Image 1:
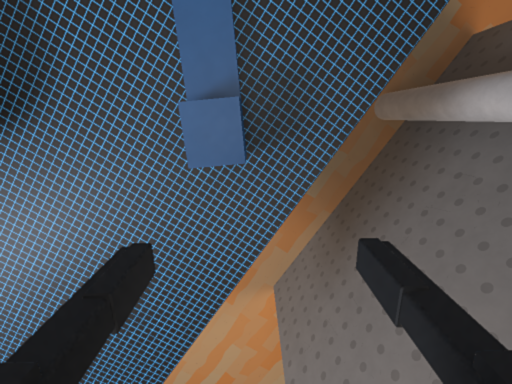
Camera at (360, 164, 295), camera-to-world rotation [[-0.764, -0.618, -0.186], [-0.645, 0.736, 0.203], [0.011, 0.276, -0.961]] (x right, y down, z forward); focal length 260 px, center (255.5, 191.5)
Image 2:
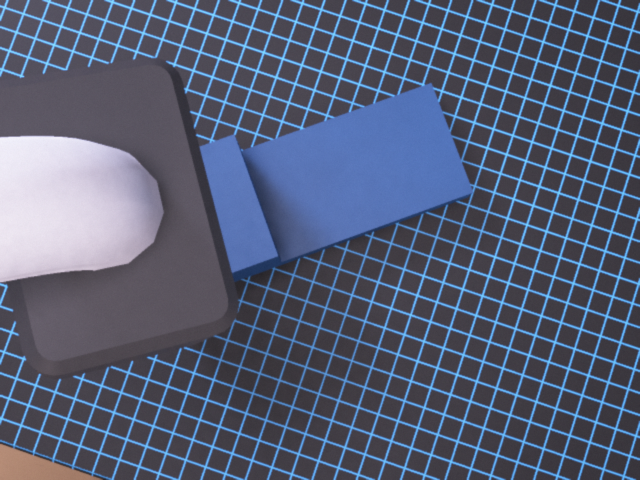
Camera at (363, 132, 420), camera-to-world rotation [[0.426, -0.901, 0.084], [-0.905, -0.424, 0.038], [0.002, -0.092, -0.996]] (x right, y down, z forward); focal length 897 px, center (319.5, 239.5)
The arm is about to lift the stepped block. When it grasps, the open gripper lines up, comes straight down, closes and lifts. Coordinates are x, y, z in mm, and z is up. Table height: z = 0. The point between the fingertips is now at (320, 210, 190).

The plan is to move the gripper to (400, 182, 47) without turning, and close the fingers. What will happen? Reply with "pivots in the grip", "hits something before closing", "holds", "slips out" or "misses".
holds
